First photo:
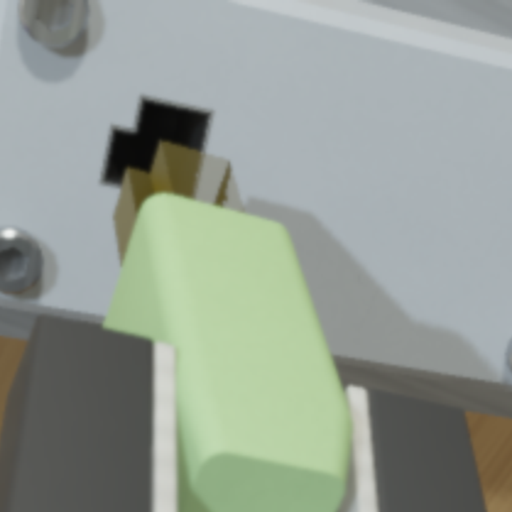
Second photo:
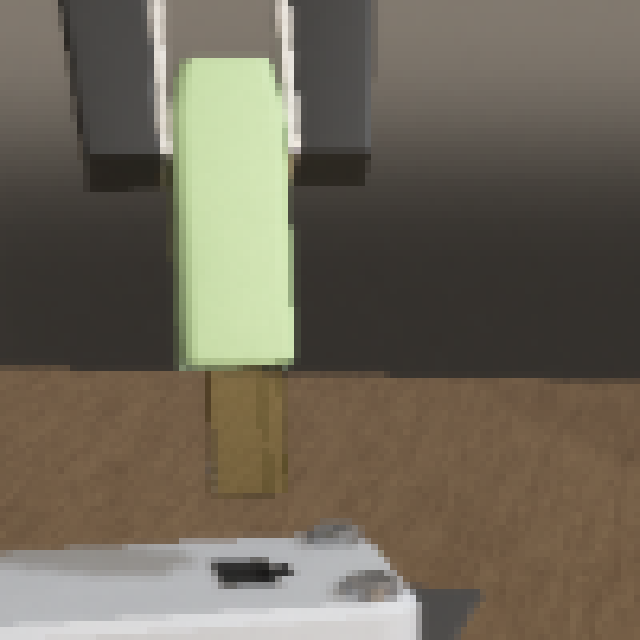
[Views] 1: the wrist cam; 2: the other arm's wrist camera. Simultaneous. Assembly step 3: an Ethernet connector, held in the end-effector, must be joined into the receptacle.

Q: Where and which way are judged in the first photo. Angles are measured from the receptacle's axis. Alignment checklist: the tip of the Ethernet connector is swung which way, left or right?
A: right
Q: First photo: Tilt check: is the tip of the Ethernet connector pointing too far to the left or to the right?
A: right
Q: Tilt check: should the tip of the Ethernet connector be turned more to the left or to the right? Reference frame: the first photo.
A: left
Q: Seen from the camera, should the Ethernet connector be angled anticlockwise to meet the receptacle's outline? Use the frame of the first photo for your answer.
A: Yes
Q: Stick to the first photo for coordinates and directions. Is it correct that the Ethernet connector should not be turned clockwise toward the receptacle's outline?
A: Yes
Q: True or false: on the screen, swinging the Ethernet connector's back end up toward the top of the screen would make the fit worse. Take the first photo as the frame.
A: False
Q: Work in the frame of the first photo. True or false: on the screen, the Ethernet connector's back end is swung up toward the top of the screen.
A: False
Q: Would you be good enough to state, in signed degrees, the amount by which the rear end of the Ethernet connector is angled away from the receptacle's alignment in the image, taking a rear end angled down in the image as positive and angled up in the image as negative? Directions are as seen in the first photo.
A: +11.1°
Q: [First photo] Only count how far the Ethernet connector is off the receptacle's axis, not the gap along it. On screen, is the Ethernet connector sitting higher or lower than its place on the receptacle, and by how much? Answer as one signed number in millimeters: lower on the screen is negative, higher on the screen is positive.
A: -1.4 mm
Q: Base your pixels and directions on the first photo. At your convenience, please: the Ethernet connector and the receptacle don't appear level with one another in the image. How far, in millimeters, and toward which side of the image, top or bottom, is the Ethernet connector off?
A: Toward the bottom, 1.4 mm
